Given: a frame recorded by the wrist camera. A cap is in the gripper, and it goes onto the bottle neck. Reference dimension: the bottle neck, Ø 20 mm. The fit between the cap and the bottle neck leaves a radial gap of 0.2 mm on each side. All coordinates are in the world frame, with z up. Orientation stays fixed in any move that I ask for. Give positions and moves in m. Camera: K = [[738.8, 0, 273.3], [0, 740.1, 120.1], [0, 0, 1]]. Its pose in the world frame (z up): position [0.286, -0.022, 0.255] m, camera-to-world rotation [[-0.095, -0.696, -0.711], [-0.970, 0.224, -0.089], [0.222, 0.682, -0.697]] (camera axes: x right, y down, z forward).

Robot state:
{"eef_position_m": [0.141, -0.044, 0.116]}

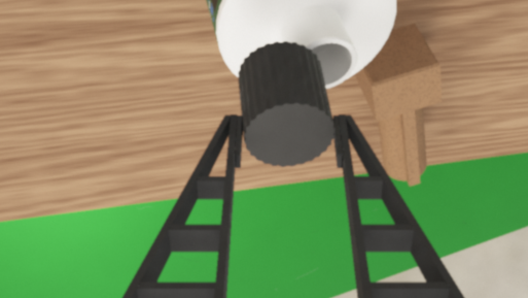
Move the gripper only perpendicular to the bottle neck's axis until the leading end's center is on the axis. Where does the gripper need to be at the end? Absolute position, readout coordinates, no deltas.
[0.138, -0.058, 0.116]
